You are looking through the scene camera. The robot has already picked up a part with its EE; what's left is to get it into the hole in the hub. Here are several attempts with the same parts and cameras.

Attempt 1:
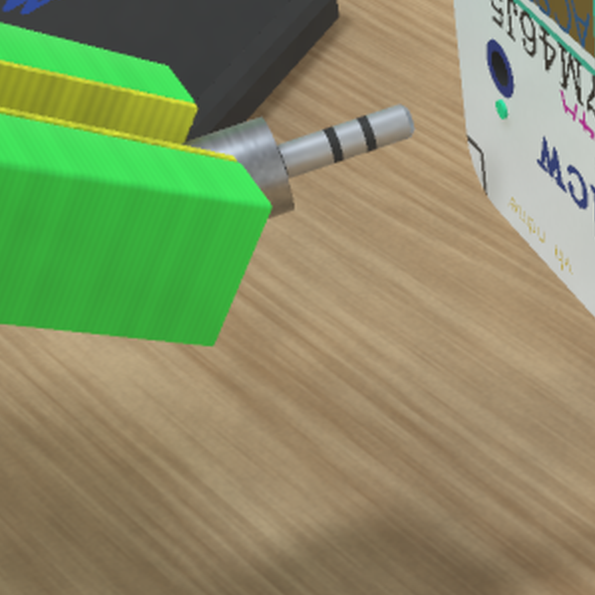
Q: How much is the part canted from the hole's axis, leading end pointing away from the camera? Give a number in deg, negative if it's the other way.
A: -7.0

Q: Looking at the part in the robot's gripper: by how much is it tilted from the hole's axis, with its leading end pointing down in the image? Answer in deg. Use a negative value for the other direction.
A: -0.2

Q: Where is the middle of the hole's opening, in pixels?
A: [500, 68]

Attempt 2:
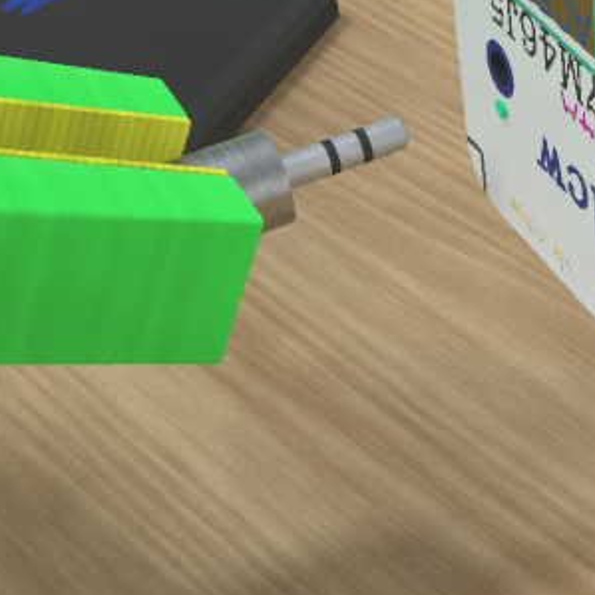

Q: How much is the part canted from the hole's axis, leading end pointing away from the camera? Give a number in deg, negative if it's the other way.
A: -0.4

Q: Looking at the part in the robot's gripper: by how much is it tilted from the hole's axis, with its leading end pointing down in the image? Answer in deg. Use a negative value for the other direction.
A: -1.0

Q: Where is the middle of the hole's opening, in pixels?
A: [500, 68]

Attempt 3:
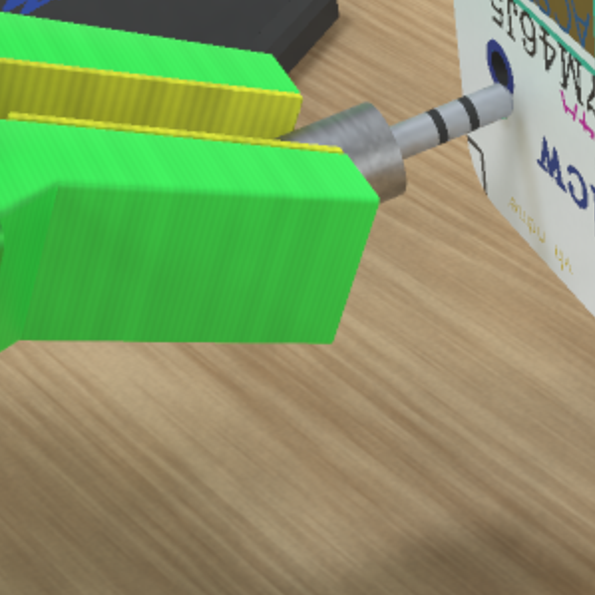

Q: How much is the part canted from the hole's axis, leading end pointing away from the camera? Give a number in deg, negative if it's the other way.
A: 0.9

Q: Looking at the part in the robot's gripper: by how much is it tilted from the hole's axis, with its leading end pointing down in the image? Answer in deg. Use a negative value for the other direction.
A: -3.5

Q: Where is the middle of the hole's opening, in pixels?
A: [500, 68]

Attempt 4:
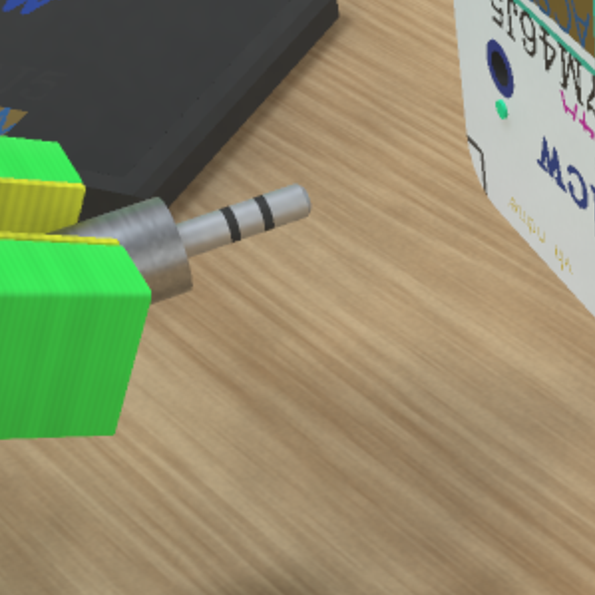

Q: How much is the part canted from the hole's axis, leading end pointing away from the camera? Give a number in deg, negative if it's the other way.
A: 0.0

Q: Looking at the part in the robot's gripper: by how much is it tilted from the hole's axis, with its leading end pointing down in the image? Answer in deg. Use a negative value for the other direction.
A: -0.1

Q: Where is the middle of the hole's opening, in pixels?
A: [500, 68]

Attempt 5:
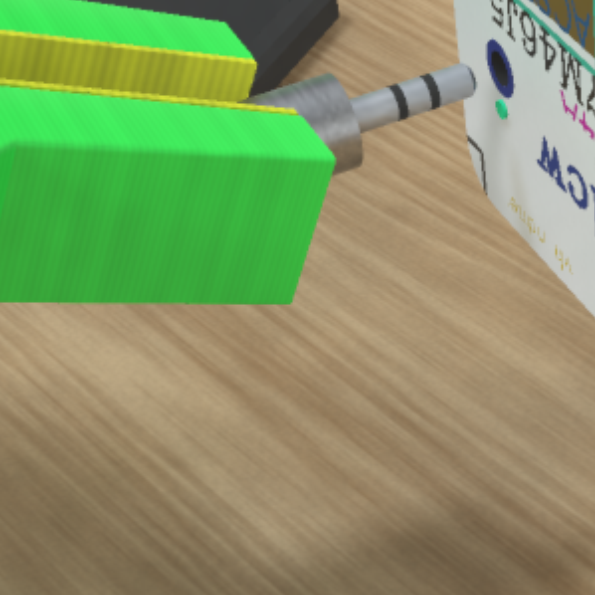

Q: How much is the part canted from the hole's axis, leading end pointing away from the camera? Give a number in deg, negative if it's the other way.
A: 0.0

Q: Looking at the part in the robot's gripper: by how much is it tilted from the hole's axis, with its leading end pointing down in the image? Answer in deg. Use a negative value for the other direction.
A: 0.0

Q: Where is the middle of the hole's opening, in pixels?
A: [500, 68]

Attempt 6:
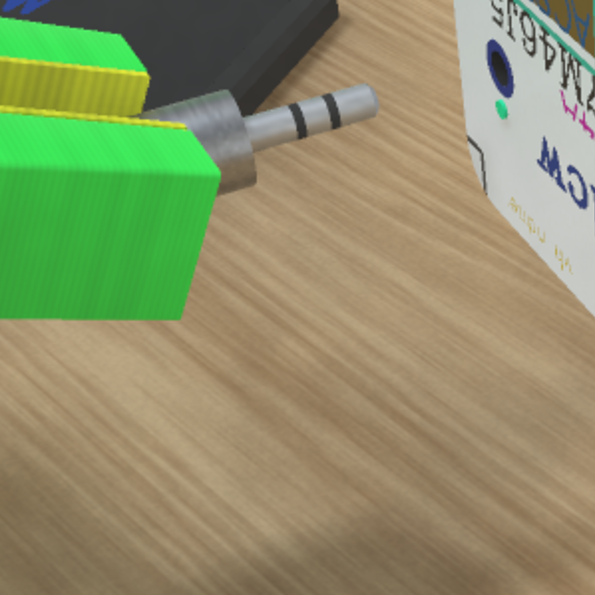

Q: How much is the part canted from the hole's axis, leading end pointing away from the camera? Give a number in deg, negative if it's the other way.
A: -2.7

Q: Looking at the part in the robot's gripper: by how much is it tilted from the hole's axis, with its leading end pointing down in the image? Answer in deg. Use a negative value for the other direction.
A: 2.0

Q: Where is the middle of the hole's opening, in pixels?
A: [500, 68]

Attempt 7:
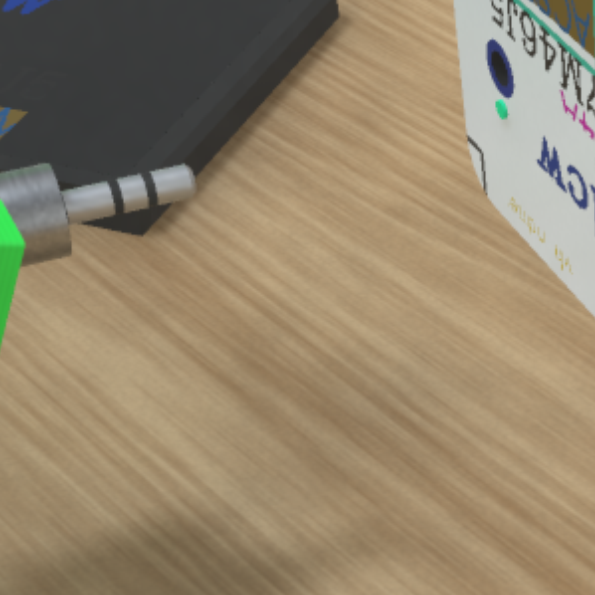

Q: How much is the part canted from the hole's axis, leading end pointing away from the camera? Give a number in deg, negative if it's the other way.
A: -0.6

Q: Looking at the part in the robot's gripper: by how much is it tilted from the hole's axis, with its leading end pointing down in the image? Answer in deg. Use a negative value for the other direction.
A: 5.7

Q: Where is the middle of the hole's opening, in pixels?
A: [500, 68]

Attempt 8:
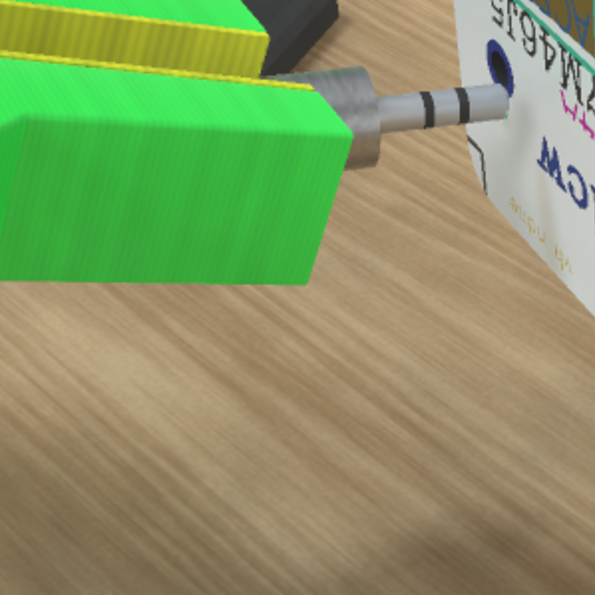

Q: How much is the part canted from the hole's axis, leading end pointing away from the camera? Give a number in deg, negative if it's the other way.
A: -1.9

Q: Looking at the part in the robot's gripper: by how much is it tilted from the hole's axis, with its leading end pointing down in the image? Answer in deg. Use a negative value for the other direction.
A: 11.1

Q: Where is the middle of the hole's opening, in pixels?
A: [500, 68]
